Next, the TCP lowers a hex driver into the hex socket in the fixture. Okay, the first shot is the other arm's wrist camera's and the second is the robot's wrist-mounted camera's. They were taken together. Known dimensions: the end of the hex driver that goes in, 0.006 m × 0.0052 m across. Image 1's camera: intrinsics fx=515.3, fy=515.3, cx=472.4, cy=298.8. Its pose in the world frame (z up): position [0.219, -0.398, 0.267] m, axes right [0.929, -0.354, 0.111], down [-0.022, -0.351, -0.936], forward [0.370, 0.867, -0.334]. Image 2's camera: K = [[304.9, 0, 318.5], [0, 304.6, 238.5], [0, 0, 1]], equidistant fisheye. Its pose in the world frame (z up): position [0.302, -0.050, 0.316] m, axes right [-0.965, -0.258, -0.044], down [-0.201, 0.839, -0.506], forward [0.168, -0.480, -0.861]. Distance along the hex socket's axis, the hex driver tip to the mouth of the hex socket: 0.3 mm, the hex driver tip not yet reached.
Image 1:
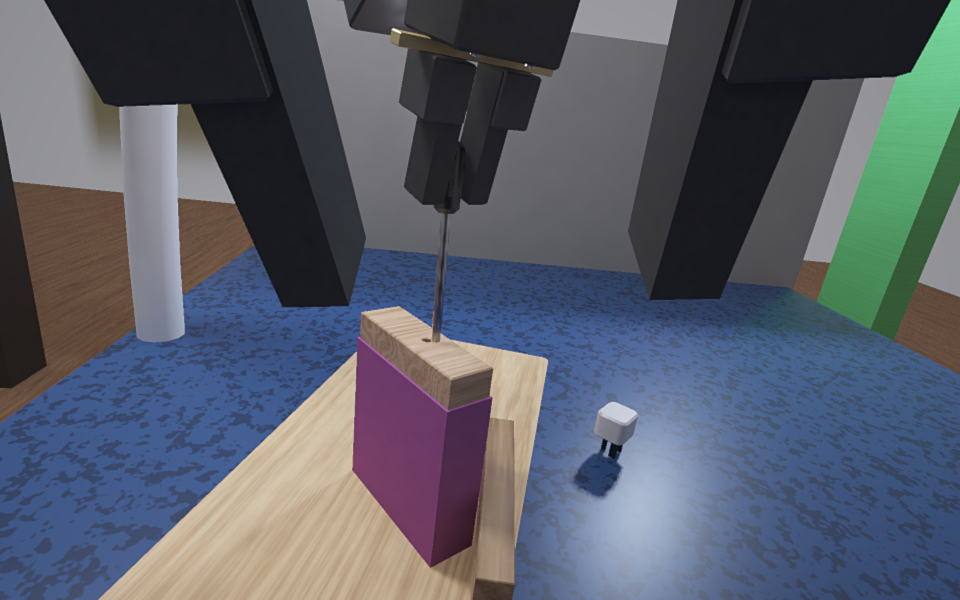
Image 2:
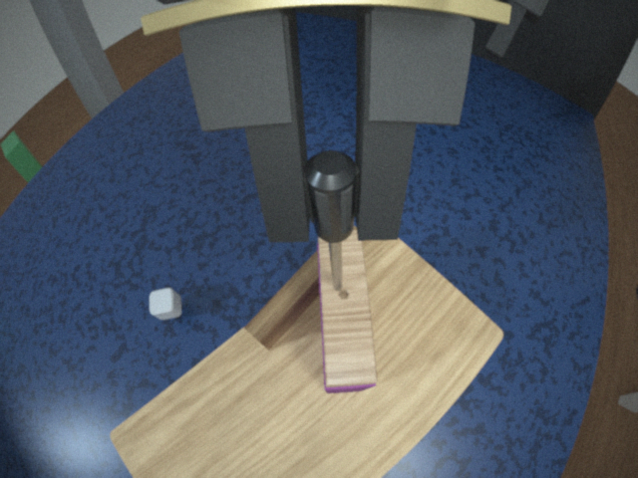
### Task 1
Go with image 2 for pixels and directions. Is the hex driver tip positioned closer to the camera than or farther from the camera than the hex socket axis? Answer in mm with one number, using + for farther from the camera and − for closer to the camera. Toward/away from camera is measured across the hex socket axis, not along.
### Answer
4.0
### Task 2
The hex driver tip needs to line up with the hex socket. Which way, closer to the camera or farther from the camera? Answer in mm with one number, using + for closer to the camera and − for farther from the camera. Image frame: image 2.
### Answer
4.0
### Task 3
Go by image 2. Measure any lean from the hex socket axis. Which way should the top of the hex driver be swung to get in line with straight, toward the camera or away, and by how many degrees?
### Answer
Away from the camera, 4.2°
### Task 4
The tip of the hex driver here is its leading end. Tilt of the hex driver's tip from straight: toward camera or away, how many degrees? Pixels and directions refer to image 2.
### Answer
Away, 4.2°
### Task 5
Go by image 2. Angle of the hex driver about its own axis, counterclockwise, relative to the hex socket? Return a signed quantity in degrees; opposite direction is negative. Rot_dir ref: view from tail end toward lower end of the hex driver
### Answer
-2.8
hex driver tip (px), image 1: [435, 341]
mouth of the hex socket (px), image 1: [426, 339]
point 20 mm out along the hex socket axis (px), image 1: [429, 310]
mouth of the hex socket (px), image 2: [344, 294]
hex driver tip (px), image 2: [337, 287]
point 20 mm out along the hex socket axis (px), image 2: [345, 282]
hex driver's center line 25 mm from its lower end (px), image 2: [337, 274]
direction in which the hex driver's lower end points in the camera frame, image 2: [0.07, 0.44, 0.89]
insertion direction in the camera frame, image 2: [0.04, 0.51, 0.86]
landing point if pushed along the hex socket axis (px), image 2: [337, 287]
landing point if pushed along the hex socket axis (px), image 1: [435, 341]
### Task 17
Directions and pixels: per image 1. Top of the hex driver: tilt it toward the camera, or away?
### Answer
Toward
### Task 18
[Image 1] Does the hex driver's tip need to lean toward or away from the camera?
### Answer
It needs to lean away from the camera.
